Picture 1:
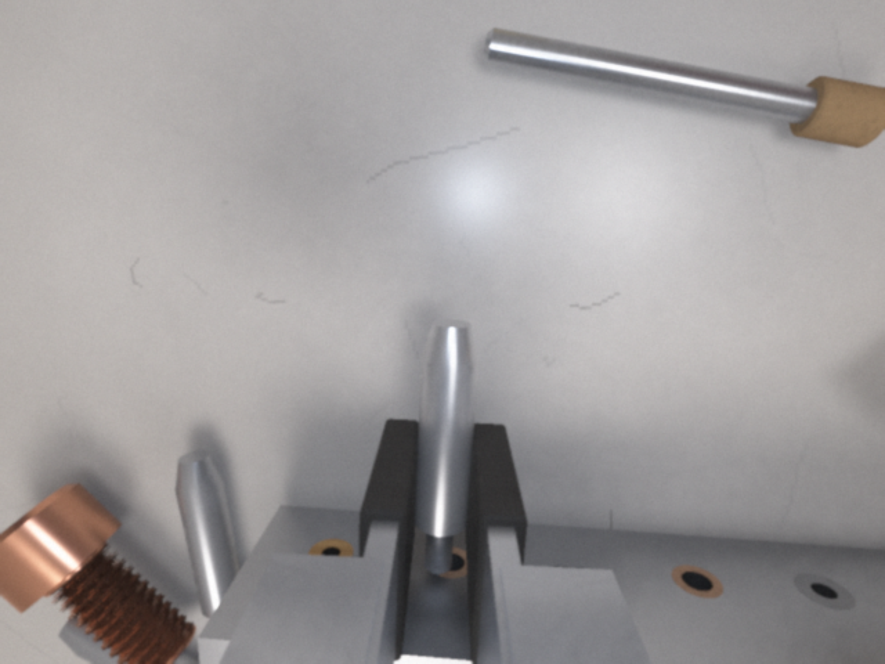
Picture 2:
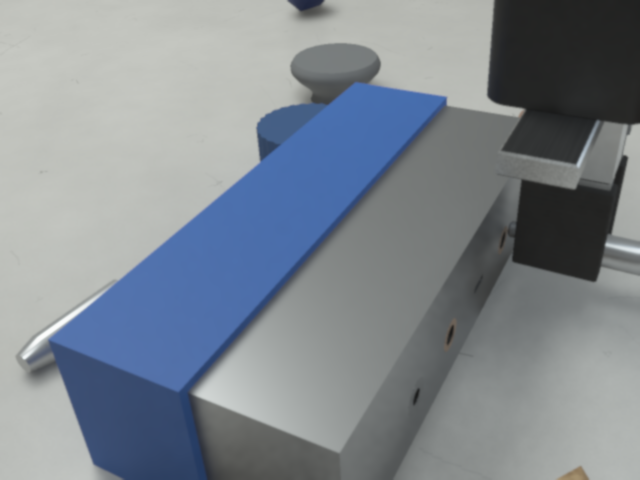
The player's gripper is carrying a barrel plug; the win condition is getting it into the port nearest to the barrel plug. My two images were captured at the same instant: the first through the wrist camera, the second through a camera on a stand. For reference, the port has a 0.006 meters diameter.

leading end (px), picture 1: [437, 568]
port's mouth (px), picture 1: [450, 562]
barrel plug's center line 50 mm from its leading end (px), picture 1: [451, 328]
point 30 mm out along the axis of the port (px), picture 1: [458, 429]
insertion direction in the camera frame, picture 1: [-0.05, 0.97, 0.25]
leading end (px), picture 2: [509, 228]
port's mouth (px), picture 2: [502, 240]
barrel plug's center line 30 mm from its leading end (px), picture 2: [604, 250]
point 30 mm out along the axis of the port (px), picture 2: [597, 262]
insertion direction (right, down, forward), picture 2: [-0.88, -0.23, 0.41]
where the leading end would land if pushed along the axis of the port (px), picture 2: [505, 227]
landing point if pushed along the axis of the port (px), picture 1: [437, 572]
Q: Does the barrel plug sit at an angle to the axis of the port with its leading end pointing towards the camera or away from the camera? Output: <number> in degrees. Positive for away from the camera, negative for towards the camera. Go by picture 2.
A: 0
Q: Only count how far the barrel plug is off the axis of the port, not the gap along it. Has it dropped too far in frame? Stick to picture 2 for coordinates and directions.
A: No
